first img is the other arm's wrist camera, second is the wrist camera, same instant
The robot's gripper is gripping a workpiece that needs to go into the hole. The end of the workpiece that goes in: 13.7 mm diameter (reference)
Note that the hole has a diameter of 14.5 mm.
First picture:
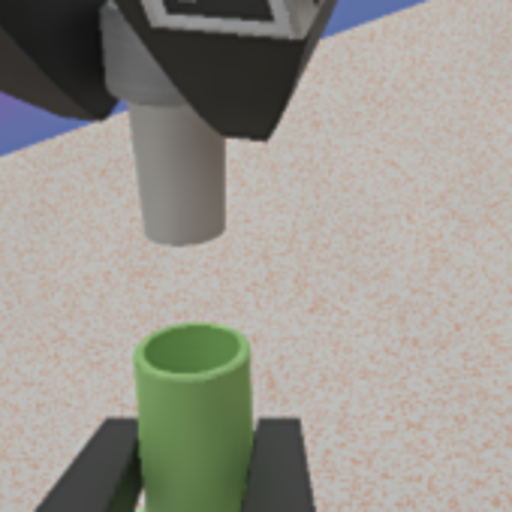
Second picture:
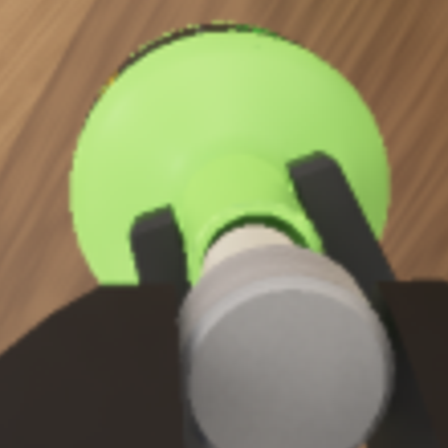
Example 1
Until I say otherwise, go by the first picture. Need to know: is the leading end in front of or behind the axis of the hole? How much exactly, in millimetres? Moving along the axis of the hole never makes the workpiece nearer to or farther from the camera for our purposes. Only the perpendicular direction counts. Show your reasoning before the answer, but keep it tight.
The first picture: leading end at (184, 229), hole at (192, 348)
The second picture: leading end at (253, 277), hole at (257, 267)
Let g be the gap along the axis, d the offset away from the first picture's camera, and s the offset to the right in the first picture
s ≈ 0.0 mm
In the first picture it looks 17.4 mm out along the axis: 0.87 g + 0.49 d = 17.4
In the second picture it looks 0.8 mm out along the axis: 0.28 g - 0.95 d - 0.17 s = 0.8
Solving: g = 17.6 mm, d = 4.3 mm
Answer: 4.3 mm behind
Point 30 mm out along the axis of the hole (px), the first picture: (180, 160)
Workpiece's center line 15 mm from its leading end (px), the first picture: (178, 133)
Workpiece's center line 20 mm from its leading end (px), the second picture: (271, 332)
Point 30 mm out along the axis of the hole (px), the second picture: (283, 342)
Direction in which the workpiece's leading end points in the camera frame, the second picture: [-0.02, -0.12, 0.99]
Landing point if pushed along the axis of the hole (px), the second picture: (241, 239)
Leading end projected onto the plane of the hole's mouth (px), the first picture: (191, 334)
